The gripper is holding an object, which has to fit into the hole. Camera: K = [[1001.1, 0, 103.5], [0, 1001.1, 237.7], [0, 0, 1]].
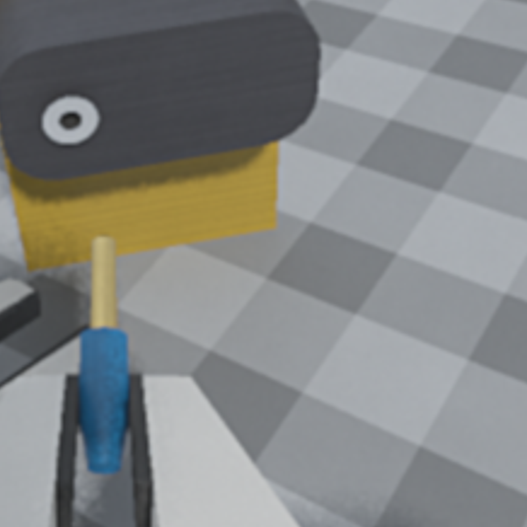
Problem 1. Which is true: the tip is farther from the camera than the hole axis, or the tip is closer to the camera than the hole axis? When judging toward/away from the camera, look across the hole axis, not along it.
Closer
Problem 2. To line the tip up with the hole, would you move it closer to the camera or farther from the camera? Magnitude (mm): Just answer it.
4.4 mm farther
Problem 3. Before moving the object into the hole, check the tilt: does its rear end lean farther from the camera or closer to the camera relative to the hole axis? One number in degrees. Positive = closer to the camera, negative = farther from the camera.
-13
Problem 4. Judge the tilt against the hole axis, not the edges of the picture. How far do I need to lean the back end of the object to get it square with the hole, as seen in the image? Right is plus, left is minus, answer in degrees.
11°
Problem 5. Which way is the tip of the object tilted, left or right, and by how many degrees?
Right, 11 degrees
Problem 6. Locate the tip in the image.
x=103, y=240
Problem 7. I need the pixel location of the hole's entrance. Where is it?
x=70, y=120
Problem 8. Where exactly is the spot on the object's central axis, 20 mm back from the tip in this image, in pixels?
x=103, y=349
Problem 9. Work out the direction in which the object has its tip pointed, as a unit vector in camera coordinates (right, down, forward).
[0.00, -0.84, 0.54]
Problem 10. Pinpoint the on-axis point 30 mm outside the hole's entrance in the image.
x=92, y=220
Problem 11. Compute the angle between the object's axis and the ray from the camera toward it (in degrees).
57
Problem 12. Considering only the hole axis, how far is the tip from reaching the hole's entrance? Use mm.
40.4 mm
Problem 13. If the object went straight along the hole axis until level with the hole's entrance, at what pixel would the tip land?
x=72, y=101
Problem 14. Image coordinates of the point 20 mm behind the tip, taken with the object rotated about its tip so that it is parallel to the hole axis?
x=124, y=329
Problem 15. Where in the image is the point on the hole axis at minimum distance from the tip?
x=101, y=260
